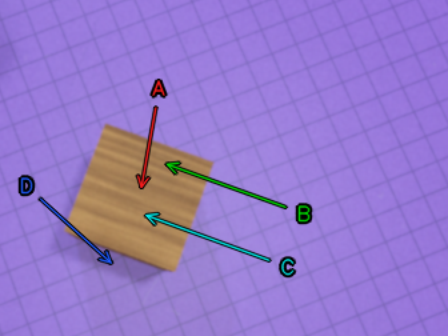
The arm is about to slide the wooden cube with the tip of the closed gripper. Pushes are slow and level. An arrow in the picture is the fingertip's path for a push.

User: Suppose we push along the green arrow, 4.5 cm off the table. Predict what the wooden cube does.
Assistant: It slides, and turns counterclockwise by about 35° (seen from above).
